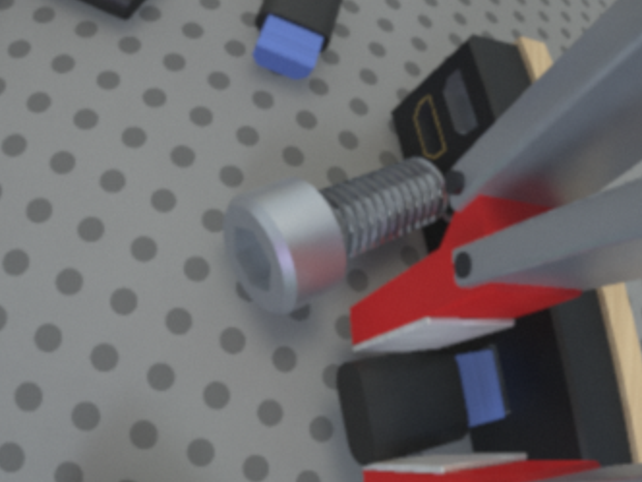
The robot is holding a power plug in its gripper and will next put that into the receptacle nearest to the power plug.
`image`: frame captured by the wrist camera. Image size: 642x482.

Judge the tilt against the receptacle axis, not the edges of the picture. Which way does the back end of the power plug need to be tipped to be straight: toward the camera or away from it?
The back end needs to be tipped away from the camera.
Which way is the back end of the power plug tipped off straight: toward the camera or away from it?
The back end is tipped toward the camera.
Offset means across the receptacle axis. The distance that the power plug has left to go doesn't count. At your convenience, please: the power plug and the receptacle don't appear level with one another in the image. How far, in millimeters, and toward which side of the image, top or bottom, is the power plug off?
Toward the bottom, 0.9 mm
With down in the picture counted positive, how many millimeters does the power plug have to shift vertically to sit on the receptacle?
-0.9 mm
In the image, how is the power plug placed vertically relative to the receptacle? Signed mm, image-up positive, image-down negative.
-0.9 mm
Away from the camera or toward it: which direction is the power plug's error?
Away from the camera.
